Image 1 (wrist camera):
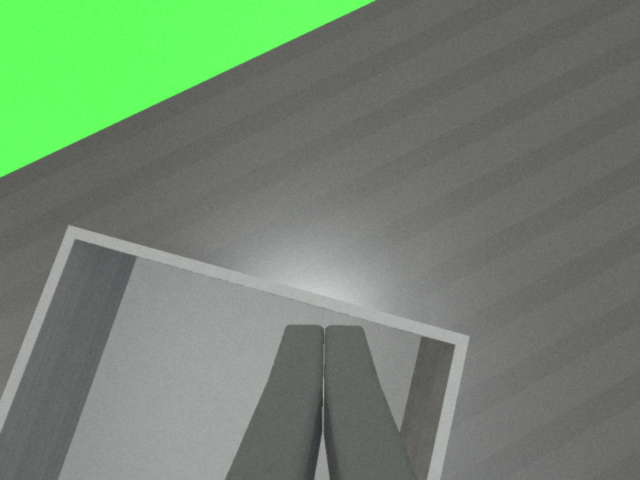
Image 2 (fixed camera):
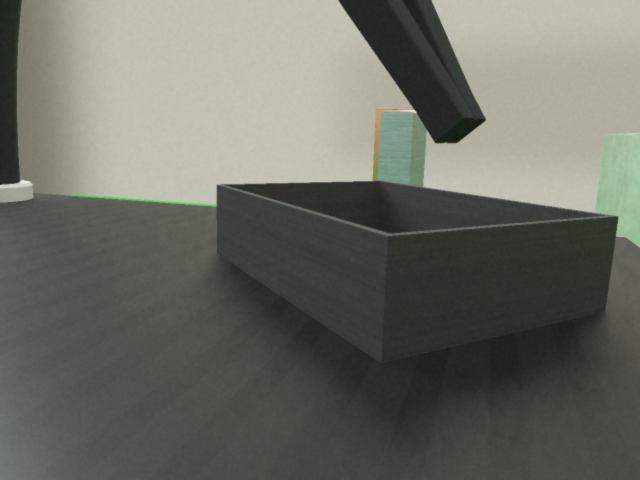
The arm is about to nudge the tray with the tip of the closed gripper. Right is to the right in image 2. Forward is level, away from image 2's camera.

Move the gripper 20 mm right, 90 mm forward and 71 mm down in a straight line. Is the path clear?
Yes
